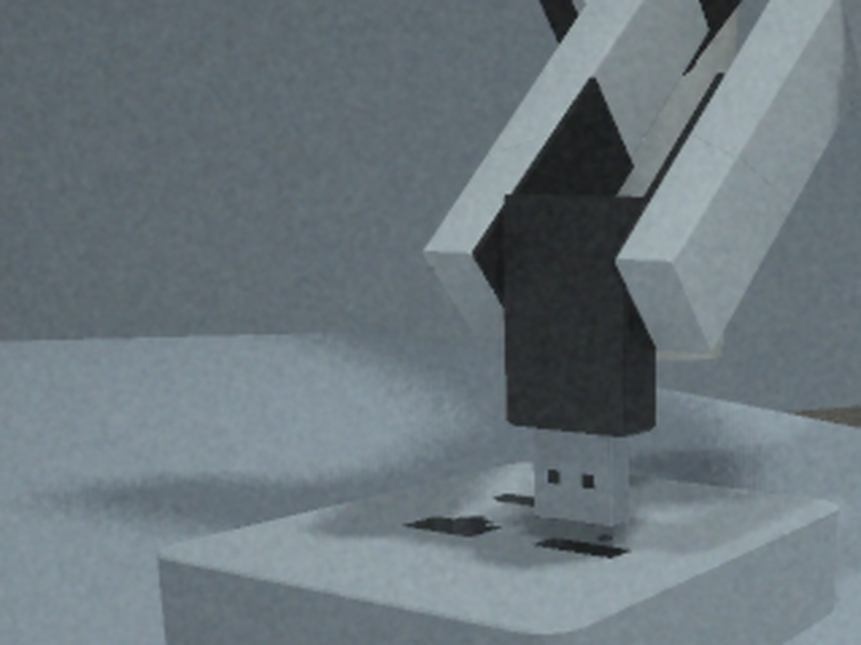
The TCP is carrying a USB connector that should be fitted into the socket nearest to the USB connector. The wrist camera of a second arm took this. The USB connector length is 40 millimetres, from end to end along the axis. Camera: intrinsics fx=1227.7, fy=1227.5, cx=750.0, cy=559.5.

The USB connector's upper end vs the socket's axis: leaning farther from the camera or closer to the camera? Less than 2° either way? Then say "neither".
neither
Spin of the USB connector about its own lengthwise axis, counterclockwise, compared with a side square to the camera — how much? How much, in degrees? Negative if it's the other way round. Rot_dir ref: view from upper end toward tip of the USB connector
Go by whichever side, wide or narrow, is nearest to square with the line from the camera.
-35
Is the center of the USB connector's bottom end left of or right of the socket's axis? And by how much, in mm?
0 mm
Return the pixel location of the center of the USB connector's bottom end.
(581, 519)
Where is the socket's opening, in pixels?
(582, 547)
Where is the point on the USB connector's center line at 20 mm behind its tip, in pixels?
(580, 365)
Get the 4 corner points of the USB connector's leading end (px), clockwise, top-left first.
(533, 516), (553, 510), (629, 521), (610, 528)
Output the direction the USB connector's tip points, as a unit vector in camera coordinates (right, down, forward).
[-0.03, 0.97, 0.25]
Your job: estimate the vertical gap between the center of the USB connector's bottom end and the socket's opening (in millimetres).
4
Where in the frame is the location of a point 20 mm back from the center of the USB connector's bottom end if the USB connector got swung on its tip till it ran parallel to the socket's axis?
(580, 365)
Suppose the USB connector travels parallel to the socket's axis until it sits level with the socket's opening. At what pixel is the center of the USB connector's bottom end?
(581, 547)
